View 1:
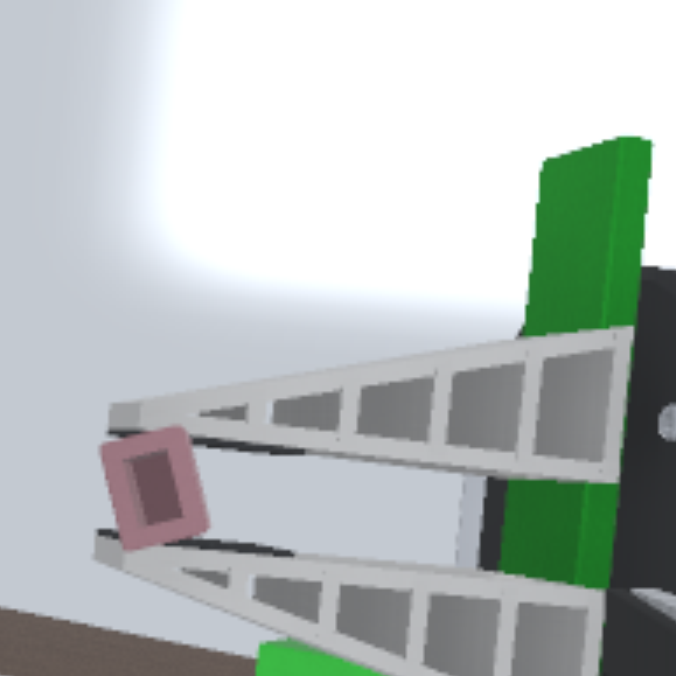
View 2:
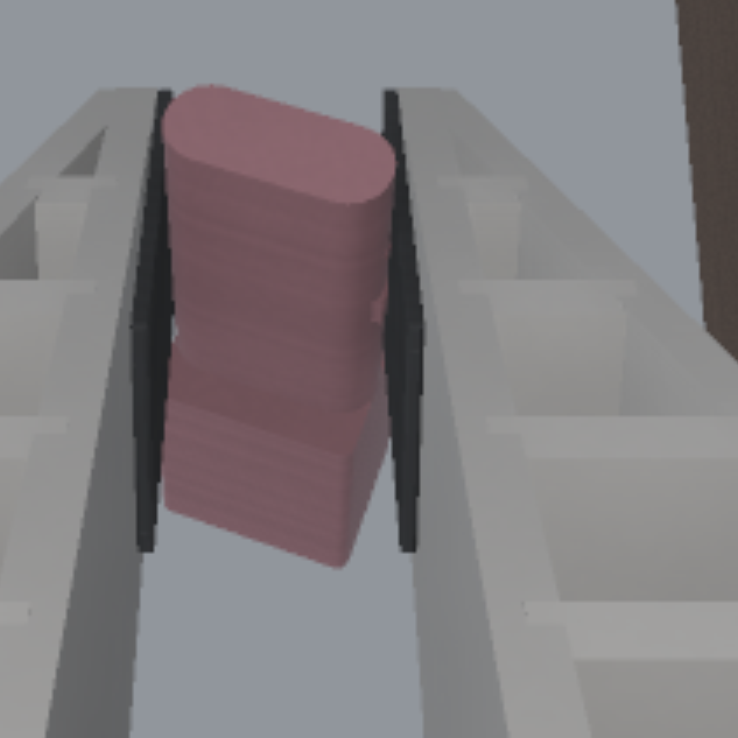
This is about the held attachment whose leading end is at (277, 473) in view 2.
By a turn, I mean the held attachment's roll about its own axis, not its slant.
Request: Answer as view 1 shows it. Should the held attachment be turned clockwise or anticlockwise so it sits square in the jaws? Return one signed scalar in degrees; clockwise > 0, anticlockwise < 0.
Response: 20
